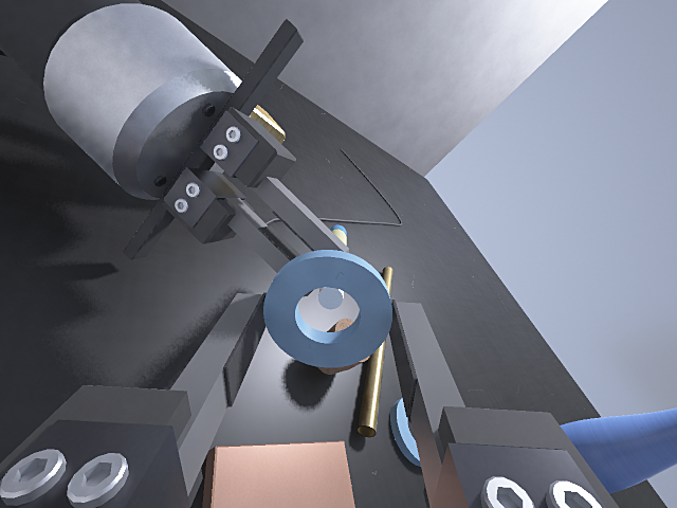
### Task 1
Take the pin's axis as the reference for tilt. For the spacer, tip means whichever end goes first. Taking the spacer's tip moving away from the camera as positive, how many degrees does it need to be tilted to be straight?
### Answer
3°
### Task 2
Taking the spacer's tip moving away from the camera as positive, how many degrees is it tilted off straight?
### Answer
-3°
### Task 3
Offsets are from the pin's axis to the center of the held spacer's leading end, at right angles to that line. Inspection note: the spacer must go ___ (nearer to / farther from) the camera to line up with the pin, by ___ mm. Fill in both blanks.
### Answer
Farther from, 2.2 mm
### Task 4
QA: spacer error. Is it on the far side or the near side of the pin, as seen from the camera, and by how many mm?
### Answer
Near side, 2.2 mm
